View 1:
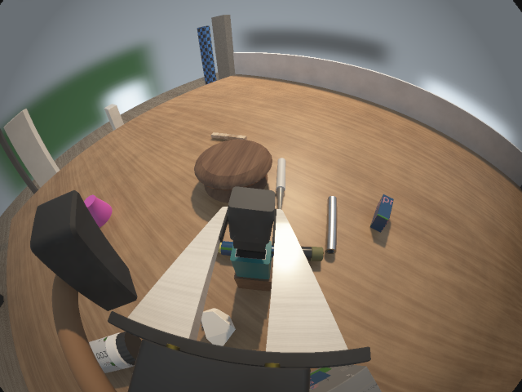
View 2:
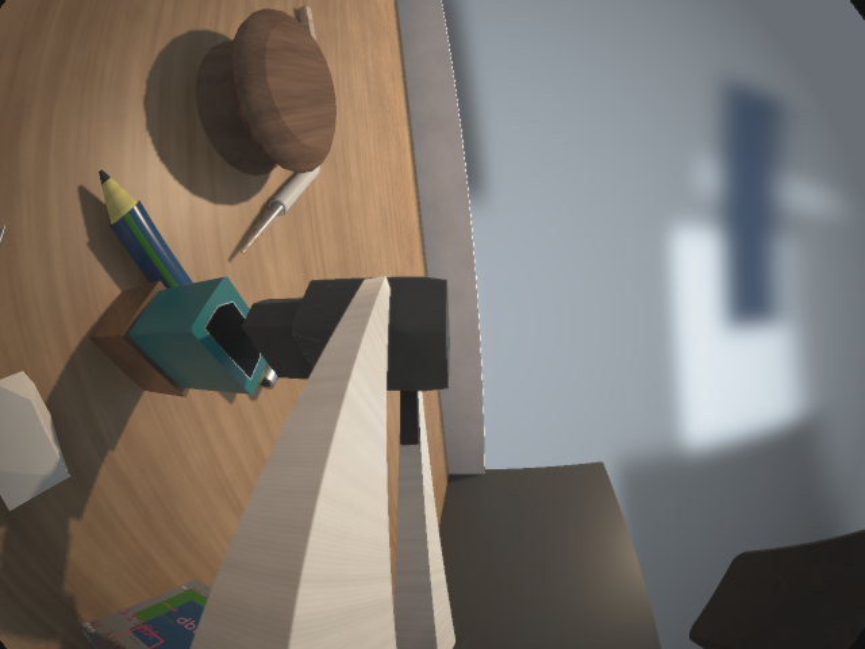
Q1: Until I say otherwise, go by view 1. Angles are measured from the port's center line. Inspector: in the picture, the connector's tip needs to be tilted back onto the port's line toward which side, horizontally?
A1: Right

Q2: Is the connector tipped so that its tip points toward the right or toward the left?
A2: Its tip points toward the left.

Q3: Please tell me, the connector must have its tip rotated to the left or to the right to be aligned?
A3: To the right.
